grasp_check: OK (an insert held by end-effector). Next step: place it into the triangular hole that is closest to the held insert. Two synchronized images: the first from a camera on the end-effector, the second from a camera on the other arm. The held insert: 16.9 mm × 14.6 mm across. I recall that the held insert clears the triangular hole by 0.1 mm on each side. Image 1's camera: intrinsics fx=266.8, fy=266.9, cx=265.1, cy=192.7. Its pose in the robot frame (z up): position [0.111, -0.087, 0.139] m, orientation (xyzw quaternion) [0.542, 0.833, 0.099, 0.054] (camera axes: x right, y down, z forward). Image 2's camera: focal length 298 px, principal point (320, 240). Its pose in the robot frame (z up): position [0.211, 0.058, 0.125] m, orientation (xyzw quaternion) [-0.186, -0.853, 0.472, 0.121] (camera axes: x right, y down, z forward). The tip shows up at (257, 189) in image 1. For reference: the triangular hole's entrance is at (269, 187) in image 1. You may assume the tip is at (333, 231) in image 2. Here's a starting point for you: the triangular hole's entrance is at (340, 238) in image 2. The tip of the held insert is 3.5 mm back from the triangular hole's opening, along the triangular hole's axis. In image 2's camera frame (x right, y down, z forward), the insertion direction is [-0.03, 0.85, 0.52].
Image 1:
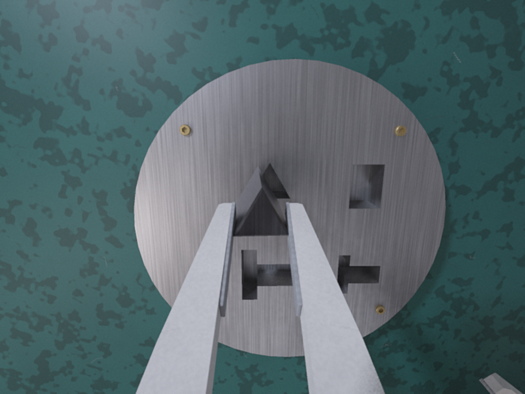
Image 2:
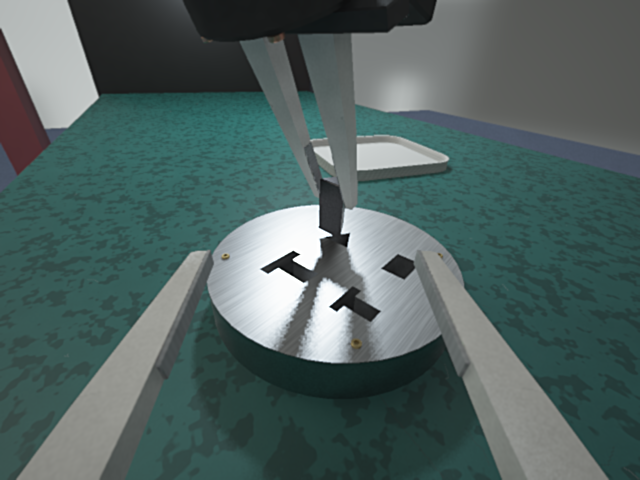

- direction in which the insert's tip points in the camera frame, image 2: [-0.03, 0.81, 0.58]
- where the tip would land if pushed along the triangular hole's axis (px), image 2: (333, 236)
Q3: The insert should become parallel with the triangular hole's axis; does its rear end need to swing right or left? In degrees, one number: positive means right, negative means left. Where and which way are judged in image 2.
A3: 0
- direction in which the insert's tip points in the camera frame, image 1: [-0.06, -0.28, 0.96]
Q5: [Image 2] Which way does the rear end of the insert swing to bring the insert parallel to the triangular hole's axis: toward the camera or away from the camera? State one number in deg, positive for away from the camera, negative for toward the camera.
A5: 4
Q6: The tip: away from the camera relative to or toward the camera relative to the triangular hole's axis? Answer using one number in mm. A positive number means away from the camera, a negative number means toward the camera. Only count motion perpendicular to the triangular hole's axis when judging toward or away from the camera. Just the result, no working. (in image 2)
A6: 2.6
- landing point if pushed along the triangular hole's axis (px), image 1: (257, 187)
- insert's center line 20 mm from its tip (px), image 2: (335, 201)
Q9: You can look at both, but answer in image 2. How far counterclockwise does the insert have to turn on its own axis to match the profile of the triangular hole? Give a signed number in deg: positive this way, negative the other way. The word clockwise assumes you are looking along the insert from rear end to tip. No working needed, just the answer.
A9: 0
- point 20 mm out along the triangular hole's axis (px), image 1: (271, 198)
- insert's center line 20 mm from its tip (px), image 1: (259, 205)
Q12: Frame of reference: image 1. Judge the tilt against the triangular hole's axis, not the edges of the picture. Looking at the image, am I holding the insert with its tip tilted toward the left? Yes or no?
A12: Yes
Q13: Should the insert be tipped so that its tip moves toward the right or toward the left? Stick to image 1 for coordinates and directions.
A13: Its tip should move toward the right.
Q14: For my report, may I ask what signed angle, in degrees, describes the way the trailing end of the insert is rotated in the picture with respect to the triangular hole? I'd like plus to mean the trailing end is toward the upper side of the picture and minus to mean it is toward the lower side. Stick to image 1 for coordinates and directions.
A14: -3°
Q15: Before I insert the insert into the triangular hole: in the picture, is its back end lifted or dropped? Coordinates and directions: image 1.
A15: Dropped
